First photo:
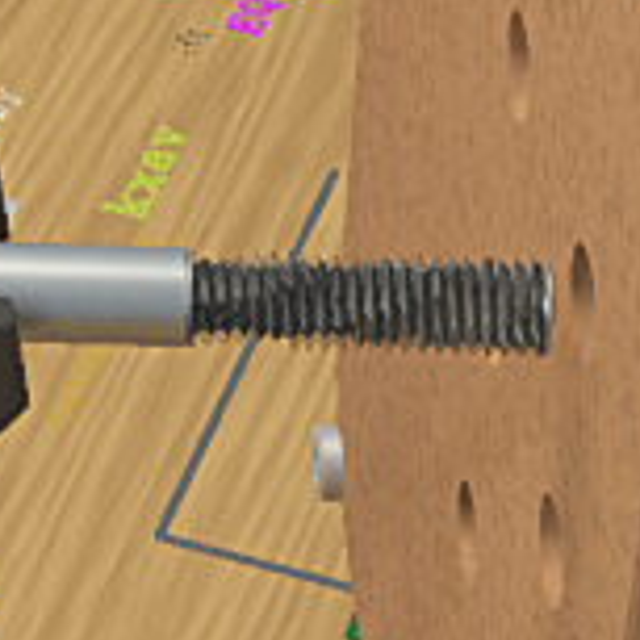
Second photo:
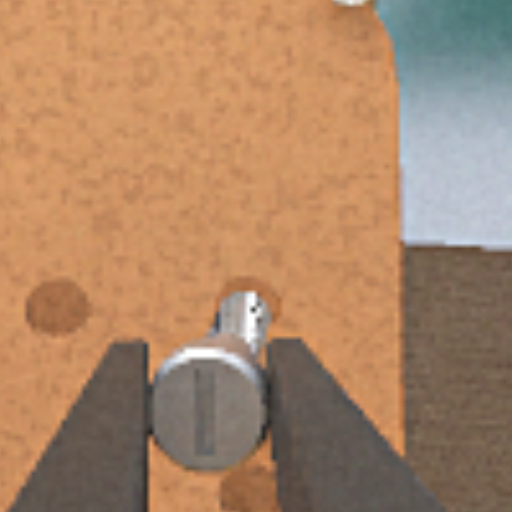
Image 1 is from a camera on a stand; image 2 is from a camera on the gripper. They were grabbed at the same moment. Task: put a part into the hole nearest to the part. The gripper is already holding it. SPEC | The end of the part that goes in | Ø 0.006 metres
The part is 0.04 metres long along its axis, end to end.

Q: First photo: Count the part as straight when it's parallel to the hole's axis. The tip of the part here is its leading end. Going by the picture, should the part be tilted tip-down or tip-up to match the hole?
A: tip-up

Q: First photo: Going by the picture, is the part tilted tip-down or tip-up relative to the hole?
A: tip-down

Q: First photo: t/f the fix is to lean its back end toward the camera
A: true

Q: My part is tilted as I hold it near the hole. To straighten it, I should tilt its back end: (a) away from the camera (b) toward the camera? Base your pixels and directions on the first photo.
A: b

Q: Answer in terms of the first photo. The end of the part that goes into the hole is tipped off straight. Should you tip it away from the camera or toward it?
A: away
